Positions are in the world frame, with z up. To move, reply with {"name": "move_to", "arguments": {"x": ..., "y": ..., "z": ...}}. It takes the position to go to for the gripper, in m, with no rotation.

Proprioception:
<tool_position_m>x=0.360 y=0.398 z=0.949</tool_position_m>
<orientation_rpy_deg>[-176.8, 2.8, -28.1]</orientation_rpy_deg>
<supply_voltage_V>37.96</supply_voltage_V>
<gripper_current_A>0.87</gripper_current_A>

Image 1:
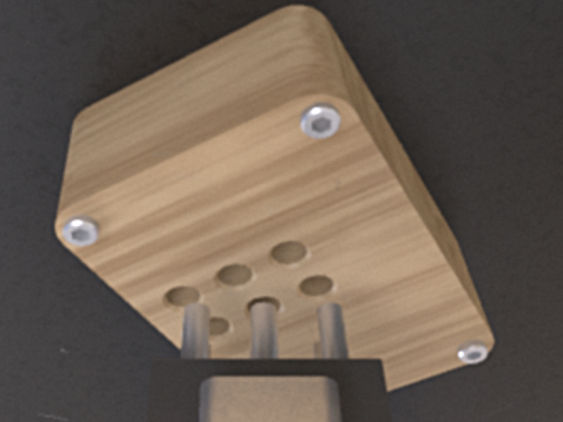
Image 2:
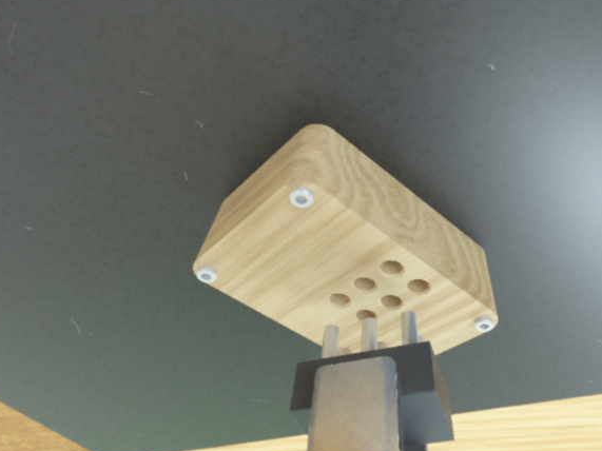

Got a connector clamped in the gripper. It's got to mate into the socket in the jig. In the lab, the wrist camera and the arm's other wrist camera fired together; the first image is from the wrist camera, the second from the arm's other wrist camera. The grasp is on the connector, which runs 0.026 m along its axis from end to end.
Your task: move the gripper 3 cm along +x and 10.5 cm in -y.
{"name": "move_to", "arguments": {"x": 0.390, "y": 0.293, "z": 0.949}}

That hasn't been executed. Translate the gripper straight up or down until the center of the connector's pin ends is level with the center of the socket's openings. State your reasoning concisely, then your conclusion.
Now at x=0.360 y=0.398 z=0.949
Move by x=0.000 y=0.000 z=-0.011
x: 0.360 + 0.000 = 0.360
y: 0.398 + 0.000 = 0.398
z: 0.949 - 0.011 = 0.938
Final answer: {"name": "move_to", "arguments": {"x": 0.360, "y": 0.398, "z": 0.938}}
